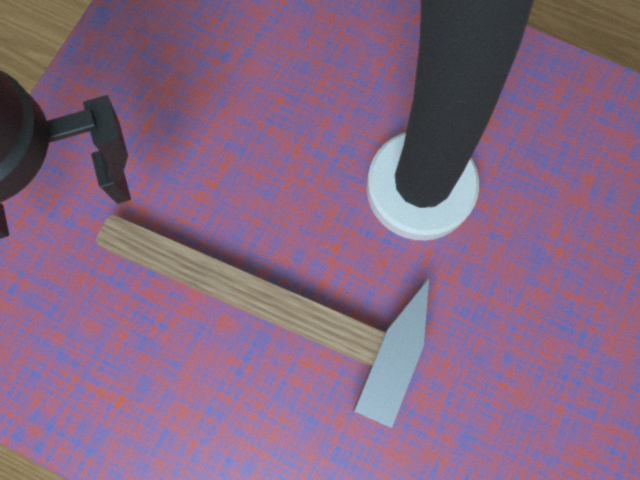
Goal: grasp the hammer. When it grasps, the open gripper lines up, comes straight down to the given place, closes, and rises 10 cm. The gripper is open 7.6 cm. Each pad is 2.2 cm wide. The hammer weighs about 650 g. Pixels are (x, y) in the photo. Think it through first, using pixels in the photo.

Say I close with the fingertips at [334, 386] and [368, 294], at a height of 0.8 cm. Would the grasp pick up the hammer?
Way in: clear.
The fingers overlap it by 1.4 cm from their tips.
Width at the pads: 2.6 cm
Once gripped, the pads press on it head-on.
Weight: about 650 g
Center of mass: [374, 353], 2.0 cm horizontally from the middle of where it's gripped
The pads can hold that.
Answer: Yes.
